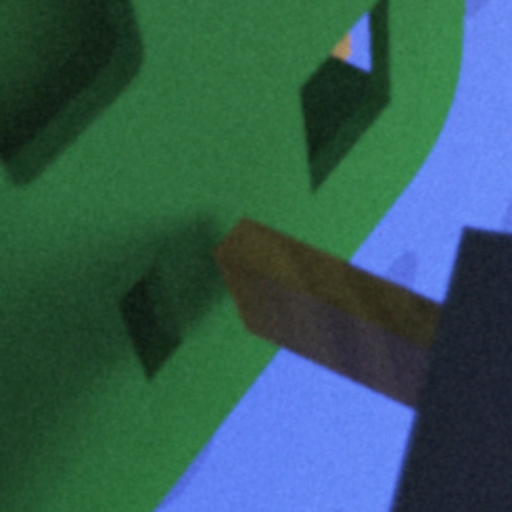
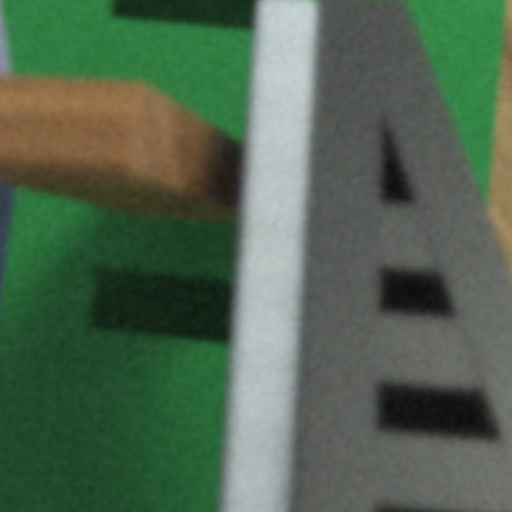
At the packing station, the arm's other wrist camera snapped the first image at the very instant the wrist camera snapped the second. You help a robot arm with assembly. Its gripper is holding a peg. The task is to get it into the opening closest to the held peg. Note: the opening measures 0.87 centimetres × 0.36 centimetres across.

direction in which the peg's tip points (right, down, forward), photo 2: [0.26, 0.10, 0.96]
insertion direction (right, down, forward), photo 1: [-0.87, -0.45, 0.19]
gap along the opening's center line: 1.3 mm
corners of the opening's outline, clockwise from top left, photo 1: (157, 258), (183, 341), (148, 384), (117, 303)
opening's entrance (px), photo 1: (152, 323)
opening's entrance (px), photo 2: (166, 305)
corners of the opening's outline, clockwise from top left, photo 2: (94, 265), (246, 282), (240, 346), (87, 328)
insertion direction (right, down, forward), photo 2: [0.16, 0.10, 0.98]
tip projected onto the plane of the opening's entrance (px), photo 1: (222, 264)
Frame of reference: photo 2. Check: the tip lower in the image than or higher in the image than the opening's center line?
higher
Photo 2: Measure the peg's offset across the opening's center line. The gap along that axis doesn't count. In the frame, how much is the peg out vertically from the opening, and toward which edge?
6.3 mm, toward the top edge
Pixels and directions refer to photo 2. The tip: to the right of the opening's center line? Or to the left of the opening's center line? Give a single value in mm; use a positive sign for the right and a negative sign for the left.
+2.6
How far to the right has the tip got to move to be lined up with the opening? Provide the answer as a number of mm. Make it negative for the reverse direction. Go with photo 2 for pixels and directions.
-2.6
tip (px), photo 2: (209, 192)
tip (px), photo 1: (240, 273)
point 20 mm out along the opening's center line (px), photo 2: (127, 308)
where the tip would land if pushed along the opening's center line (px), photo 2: (210, 194)
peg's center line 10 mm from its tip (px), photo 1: (375, 335)
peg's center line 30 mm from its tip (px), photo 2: (76, 142)
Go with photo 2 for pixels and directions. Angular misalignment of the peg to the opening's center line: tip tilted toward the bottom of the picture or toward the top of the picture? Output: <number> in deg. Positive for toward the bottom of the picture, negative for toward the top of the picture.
+0.1
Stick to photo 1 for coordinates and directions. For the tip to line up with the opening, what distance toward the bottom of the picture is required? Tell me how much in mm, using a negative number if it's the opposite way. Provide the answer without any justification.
+5.1
